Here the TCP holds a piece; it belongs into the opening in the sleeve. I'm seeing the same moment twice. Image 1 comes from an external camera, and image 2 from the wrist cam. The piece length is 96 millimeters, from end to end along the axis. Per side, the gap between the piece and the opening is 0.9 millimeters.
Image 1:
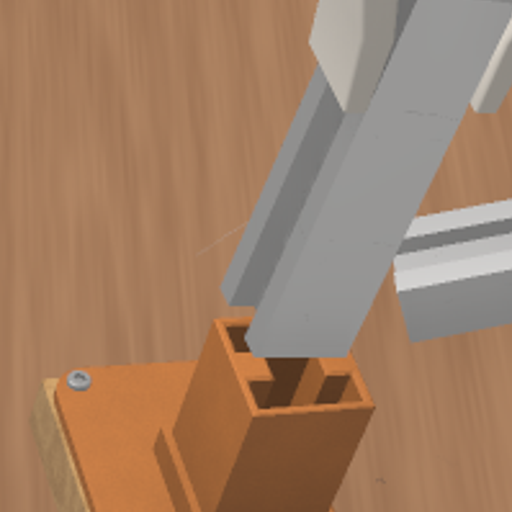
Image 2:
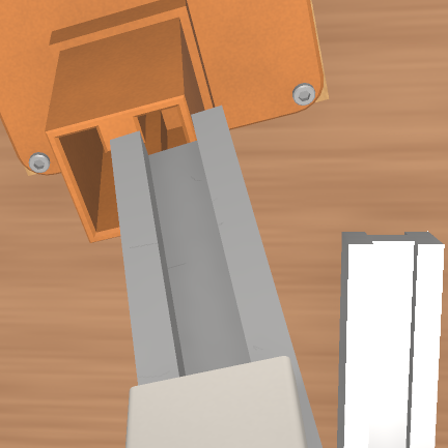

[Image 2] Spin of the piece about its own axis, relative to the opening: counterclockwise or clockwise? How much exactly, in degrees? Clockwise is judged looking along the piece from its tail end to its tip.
counterclockwise, 1°
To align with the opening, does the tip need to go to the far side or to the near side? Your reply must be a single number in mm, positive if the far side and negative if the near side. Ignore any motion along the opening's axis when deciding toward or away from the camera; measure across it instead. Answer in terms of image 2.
+2.8
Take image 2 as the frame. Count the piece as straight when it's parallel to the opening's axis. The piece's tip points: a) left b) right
a
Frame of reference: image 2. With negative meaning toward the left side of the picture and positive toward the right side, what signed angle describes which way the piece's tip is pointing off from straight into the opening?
-6°
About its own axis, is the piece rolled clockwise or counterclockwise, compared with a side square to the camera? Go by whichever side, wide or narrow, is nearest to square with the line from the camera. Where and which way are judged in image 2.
counterclockwise
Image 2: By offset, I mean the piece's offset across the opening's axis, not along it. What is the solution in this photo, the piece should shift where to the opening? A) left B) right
A
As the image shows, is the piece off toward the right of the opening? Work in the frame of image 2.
Yes
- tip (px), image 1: [282, 322]
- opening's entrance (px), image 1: [295, 361]
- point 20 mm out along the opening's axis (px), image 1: [321, 298]
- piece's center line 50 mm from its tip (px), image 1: [364, 146]
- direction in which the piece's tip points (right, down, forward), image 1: [-0.44, 0.75, 0.49]
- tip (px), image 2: [180, 167]
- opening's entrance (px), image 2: [134, 174]
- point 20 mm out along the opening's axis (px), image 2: [132, 231]
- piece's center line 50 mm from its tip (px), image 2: [218, 352]
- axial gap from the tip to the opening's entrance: 2.1 mm
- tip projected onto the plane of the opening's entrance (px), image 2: [179, 162]
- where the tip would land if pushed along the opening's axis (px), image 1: [280, 329]
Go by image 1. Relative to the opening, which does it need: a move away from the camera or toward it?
toward
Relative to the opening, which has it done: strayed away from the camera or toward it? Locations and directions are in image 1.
away
